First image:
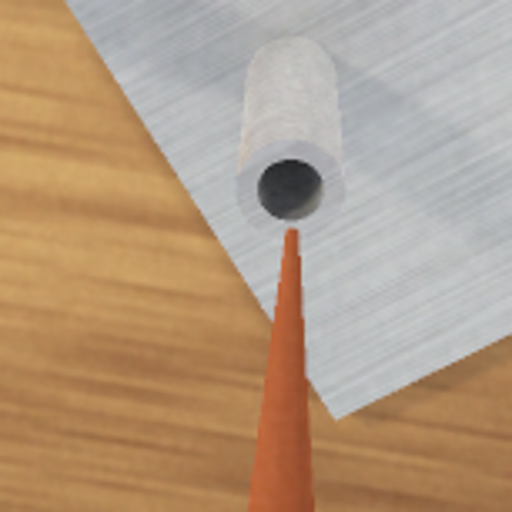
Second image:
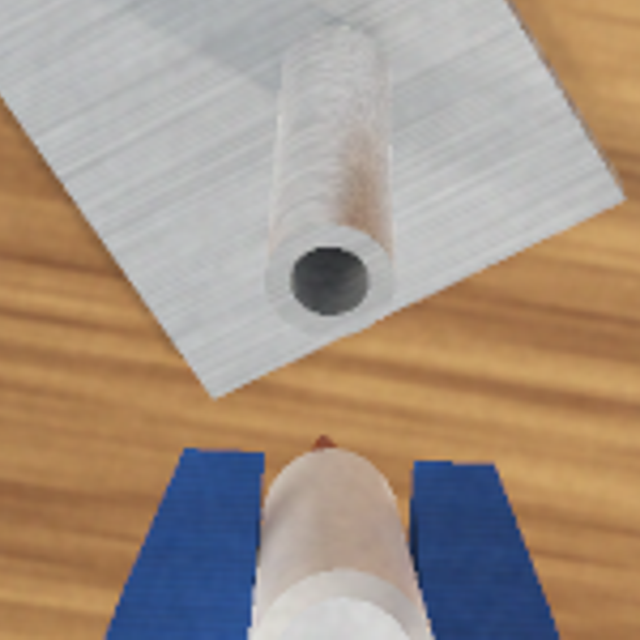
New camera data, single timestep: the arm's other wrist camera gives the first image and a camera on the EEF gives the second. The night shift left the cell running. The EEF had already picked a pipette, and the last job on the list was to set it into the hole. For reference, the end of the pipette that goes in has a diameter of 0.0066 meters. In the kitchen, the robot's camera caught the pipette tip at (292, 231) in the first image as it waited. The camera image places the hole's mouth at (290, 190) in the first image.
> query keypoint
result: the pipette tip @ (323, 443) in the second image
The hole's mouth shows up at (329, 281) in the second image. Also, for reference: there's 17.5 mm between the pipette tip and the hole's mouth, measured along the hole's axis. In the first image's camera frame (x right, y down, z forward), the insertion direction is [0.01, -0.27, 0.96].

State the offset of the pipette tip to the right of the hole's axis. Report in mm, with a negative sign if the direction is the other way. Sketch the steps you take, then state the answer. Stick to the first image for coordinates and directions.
Tip at (292, 231), hole at (290, 190)
Gap along the axis ≈ 17.5 mm
Pushed straight in, it lands at (292, 163)
Its miss has a component of 1.7 px to the right
Scale that way ≈ 8.98 px/mm
Offset = 1.7 / 8.98 = 0.2 mm
Final answer: +0.2
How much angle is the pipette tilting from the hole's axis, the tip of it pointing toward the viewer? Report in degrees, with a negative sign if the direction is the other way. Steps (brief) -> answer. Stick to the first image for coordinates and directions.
Tip at (292, 231)
20 mm back along its center line: (284, 421)
If it were straight, that would be at (291, 333)
The difference has a component of 108.0 px away from the viewer
At about 10.08 px/mm, that's 108.0 / 10.08 = 10.7 mm
Its rear end leans asin(10.7 / 20) = 32° that way, so its tip points toward the viewer
Final answer: +32
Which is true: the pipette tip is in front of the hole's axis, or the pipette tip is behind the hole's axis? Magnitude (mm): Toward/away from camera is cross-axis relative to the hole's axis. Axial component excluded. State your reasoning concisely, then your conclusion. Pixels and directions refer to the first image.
The first image: tip at (292, 231), hole at (290, 190)
The second image: tip at (323, 443), hole at (329, 281)
Let g be the gap along the axis, d the offset away from the first image's camera, and s the offset to the right in the first image
s ≈ 0.2 mm
In the first image it looks 4.0 mm out along the axis: 0.4 g + 0.91 d = 4.0
In the second image it looks 12.9 mm out along the axis: 0.59 g - 0.81 d + 0.02 s = 12.9
Solving: g = 17.4 mm, d = -3.3 mm
Final answer: In front, 3.3 mm
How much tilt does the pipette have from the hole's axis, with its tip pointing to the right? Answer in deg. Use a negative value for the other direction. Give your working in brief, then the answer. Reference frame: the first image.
Tip at (292, 231)
20 mm back along its center line: (284, 421)
If it were straight, that would be at (291, 333)
The difference has a component of 7.0 px to the left
At about 11.43 px/mm, that's 7.0 / 11.43 = 0.6 mm
Its rear end leans asin(0.6 / 20) = 2° that way, so its tip points to the right
Final answer: +2
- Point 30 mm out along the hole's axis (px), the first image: (289, 323)
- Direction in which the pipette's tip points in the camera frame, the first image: [0.04, -0.74, 0.67]
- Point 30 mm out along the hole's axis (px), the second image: (322, 523)
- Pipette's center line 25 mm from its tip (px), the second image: (328, 497)
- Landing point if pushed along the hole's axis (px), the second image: (327, 311)
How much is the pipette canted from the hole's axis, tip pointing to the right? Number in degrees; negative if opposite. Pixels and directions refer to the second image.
-1
